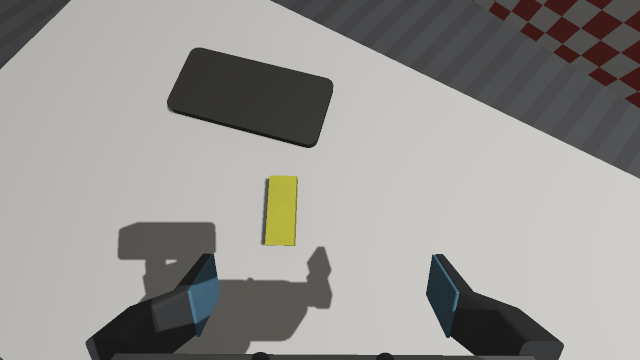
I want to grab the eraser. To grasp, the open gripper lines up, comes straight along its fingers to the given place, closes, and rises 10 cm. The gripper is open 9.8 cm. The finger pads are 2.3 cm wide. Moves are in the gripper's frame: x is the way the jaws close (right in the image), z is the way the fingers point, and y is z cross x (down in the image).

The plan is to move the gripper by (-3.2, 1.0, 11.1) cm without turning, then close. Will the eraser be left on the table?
No
